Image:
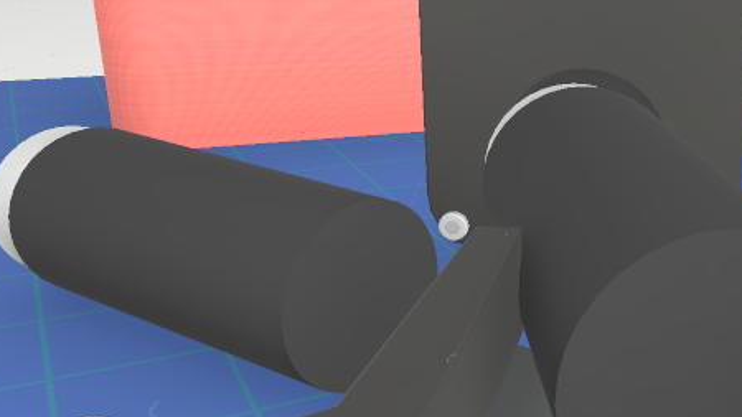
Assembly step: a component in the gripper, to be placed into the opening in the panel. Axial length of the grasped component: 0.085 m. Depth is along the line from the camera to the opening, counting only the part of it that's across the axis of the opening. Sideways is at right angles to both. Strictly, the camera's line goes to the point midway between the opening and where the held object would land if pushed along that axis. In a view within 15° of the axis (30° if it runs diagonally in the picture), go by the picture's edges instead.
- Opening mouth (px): (585, 151)
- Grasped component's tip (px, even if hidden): (571, 167)
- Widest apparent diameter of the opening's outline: 157 px
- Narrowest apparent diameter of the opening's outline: 148 px
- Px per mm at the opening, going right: 5.0
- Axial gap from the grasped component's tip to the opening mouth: 24.6 mm
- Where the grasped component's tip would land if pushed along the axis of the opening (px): (586, 134)
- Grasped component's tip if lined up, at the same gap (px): (571, 186)
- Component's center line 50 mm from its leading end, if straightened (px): (524, 272)

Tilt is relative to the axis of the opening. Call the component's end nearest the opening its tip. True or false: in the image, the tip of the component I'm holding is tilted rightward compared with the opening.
False

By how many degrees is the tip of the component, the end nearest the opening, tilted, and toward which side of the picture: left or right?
15° to the left

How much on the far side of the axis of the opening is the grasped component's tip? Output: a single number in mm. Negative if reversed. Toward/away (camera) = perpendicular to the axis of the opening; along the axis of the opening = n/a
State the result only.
-3.3

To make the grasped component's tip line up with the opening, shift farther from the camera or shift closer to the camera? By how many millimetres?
Farther, 3.3 mm

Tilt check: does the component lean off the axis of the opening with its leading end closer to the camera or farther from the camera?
Farther

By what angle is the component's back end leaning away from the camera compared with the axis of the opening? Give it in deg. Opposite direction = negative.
-8
